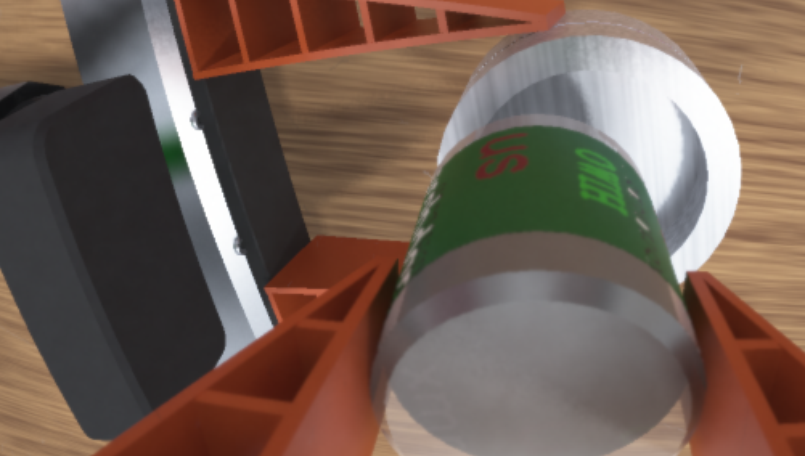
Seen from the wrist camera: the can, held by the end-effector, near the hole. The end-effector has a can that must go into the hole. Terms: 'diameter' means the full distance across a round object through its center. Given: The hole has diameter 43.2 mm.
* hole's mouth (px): (589, 187)
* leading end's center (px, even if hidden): (537, 215)
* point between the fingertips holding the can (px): (539, 314)
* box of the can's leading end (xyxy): [439, 122, 636, 296]
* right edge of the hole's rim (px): (707, 187)
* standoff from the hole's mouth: 12 mm
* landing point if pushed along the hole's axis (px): (540, 183)
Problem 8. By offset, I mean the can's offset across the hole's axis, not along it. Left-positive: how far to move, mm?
-9 mm
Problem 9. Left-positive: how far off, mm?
9 mm
